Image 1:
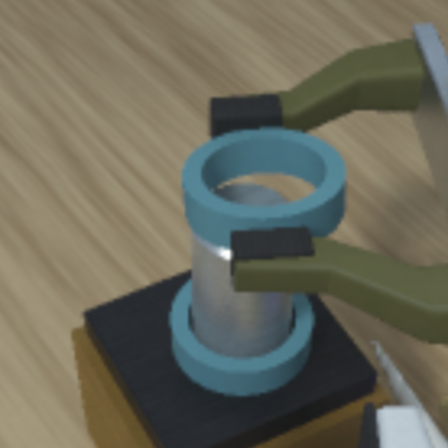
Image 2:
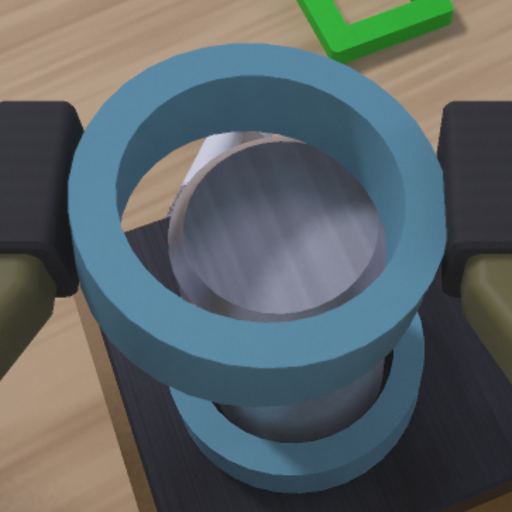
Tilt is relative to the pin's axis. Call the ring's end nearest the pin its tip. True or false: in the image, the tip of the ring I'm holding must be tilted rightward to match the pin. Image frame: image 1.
False
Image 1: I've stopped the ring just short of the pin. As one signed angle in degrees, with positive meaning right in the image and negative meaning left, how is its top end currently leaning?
-4°
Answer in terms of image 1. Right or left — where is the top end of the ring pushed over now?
It is pushed over to the left.
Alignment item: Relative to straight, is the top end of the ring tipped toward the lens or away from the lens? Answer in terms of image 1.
The top end is tipped 9° away from the lens.
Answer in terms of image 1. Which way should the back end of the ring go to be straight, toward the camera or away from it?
Toward the camera, by 9°.
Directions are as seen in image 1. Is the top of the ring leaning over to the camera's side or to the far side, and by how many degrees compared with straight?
To the far side, 9 degrees.
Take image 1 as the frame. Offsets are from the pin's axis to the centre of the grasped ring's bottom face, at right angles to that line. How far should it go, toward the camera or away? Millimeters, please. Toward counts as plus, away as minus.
-1.7 mm
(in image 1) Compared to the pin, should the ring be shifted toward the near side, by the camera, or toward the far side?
Toward the far side, 1.7 mm.
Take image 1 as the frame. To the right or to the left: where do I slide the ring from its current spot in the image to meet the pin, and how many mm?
To the left, 4.6 mm
